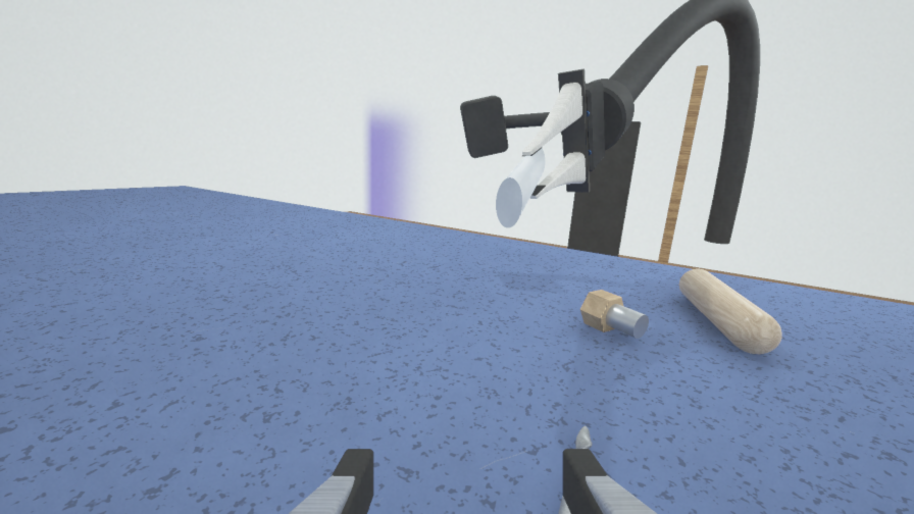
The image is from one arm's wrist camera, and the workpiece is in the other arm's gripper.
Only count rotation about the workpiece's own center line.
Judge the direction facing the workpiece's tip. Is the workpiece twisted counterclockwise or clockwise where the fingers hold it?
clockwise

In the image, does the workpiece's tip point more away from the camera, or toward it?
toward

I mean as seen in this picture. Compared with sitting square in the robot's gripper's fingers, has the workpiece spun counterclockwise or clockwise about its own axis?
clockwise
